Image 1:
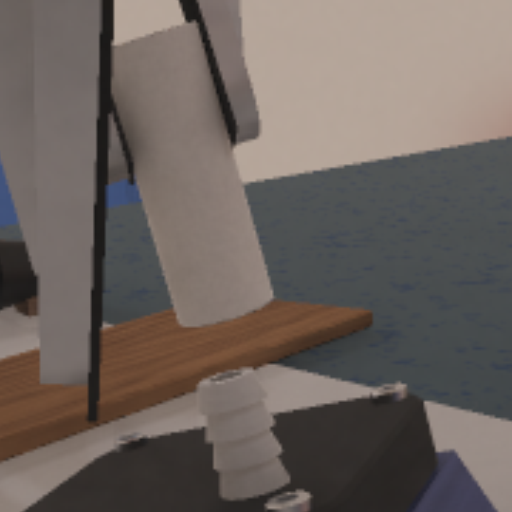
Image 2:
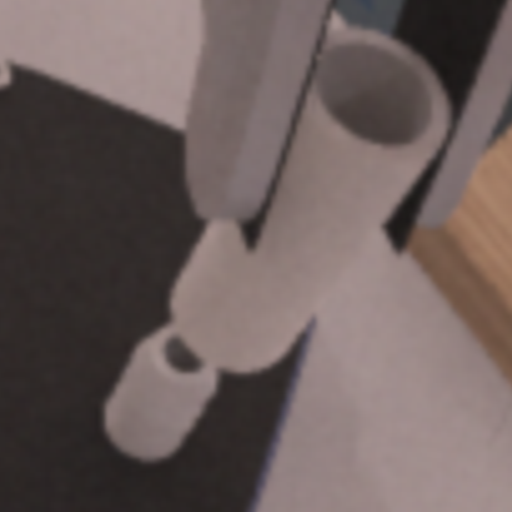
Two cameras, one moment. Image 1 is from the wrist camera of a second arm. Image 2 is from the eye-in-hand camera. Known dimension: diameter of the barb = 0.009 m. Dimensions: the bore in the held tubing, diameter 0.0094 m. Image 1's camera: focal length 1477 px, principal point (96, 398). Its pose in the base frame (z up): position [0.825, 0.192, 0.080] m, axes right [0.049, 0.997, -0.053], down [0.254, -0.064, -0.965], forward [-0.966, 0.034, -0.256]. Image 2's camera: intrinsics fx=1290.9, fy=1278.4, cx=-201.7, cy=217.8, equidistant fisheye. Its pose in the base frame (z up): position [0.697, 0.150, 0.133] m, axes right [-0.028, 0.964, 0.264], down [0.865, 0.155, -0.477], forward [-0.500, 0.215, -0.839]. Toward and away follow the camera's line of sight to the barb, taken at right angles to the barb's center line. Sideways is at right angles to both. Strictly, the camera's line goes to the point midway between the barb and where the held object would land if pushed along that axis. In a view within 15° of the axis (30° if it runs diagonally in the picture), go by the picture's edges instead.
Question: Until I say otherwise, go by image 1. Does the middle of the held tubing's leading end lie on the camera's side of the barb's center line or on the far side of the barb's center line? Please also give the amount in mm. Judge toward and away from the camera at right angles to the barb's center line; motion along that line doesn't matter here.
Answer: 0.2 mm to the camera's side
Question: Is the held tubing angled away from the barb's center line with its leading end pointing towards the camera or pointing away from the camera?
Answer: away
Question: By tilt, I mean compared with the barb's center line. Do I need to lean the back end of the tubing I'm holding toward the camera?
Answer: No.
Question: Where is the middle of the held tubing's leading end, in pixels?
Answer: (226, 311)
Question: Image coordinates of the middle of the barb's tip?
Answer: (225, 376)
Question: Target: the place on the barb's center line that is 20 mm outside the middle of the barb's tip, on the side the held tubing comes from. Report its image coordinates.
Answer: (183, 221)
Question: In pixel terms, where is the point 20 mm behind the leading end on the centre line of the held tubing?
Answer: (181, 155)
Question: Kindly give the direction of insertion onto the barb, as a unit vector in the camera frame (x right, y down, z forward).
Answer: [0.27, 0.95, 0.15]
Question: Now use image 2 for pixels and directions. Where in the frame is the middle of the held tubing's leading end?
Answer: (232, 314)
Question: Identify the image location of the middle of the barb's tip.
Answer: (185, 353)
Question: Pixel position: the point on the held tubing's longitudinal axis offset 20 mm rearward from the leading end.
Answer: (307, 200)
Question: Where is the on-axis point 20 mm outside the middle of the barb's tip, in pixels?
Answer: (252, 236)
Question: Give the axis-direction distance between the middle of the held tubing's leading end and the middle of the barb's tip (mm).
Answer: 7.9
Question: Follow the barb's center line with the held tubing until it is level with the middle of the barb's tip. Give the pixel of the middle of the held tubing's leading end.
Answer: (206, 357)
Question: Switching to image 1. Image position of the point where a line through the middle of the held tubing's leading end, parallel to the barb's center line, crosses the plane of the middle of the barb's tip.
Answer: (243, 372)
